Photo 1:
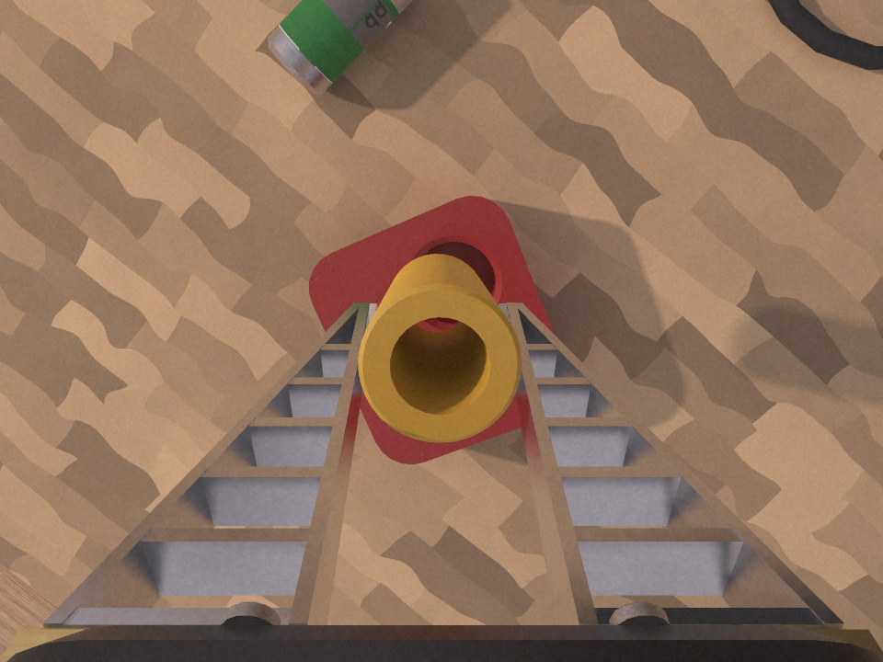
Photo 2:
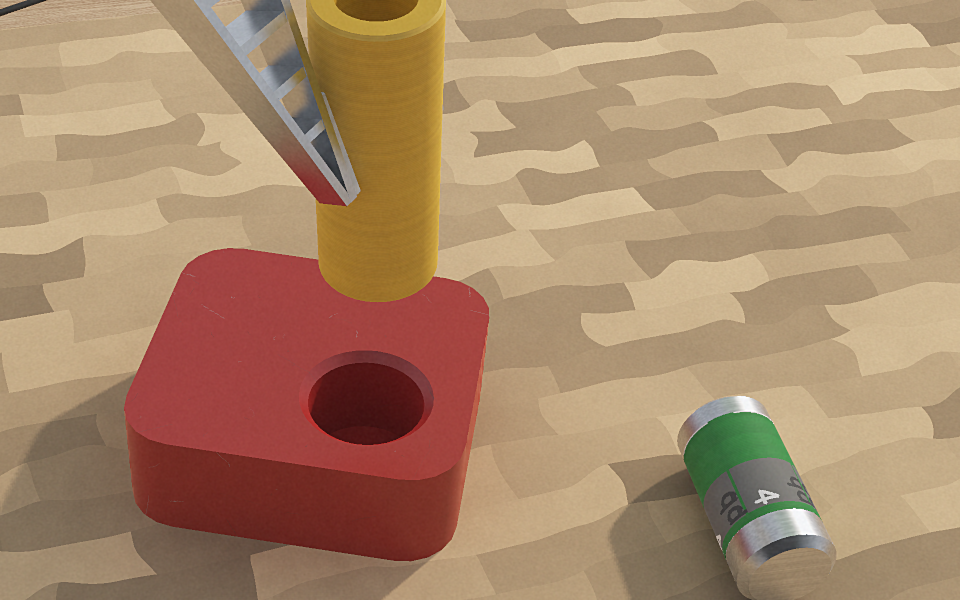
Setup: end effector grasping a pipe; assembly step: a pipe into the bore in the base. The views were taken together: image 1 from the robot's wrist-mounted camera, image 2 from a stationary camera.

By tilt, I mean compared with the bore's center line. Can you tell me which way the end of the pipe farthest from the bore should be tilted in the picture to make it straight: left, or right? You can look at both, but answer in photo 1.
Left

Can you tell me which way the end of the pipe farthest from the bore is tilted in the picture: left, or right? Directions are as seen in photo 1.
Right

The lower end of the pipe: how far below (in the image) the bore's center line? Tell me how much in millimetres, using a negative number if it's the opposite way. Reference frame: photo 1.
0.0

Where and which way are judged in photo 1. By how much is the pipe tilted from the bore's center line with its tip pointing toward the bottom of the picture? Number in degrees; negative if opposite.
0
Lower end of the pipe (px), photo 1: (436, 303)
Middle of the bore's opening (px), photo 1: (453, 284)
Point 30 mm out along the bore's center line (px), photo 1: (447, 298)
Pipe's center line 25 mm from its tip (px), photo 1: (437, 320)
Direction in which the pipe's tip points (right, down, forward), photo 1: [0.00, -0.20, 0.98]
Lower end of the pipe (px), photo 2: (378, 259)
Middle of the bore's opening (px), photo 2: (366, 396)
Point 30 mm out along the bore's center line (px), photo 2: (371, 294)
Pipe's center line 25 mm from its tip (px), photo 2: (377, 167)
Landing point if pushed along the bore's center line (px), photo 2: (371, 391)
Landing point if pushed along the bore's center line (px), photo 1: (447, 284)
